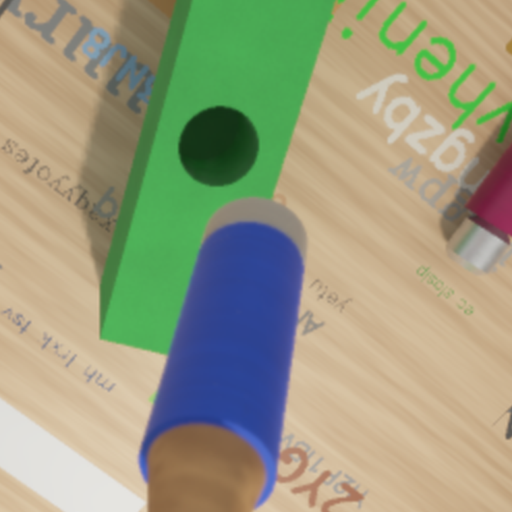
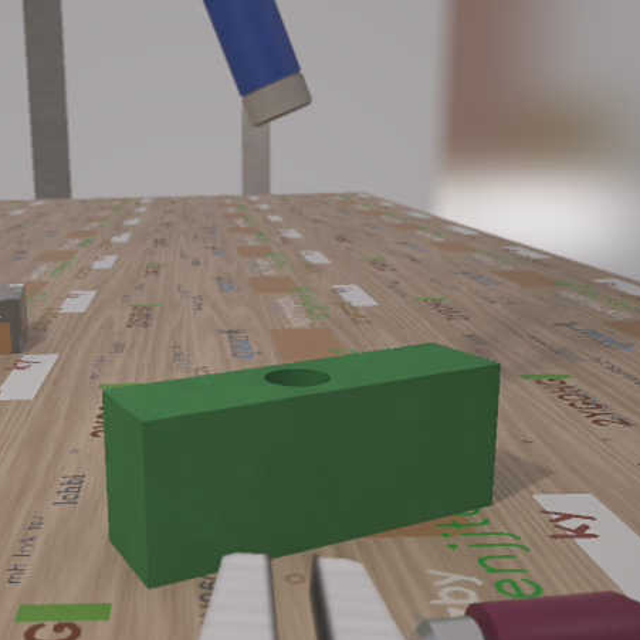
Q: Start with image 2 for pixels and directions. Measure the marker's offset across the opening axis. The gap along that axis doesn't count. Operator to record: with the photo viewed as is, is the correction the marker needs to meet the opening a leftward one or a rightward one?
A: Rightward
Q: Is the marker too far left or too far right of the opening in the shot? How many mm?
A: Left, 4.3 mm
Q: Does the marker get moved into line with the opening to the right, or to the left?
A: right
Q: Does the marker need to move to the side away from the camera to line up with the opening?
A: Yes
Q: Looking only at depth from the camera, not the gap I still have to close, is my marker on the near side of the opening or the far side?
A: It's on the near side.
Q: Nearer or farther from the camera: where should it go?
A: farther
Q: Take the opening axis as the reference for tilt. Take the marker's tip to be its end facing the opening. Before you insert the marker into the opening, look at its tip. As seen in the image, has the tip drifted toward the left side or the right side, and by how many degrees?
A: The right side, 21 degrees
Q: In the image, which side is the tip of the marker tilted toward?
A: Right
